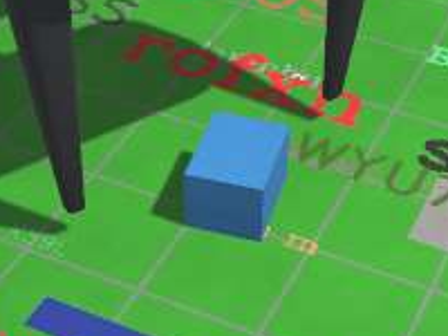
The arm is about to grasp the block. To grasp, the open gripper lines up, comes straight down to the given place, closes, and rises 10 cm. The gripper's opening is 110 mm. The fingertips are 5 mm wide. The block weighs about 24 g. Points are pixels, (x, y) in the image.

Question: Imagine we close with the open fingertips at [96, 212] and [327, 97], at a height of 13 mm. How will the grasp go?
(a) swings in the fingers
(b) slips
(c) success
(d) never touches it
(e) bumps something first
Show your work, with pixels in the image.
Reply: Way in: clear.
The fingers overlap it by 12 mm from their tips.
They meet a corner or a slope.
That's too steep for friction to hold.
Answer: b
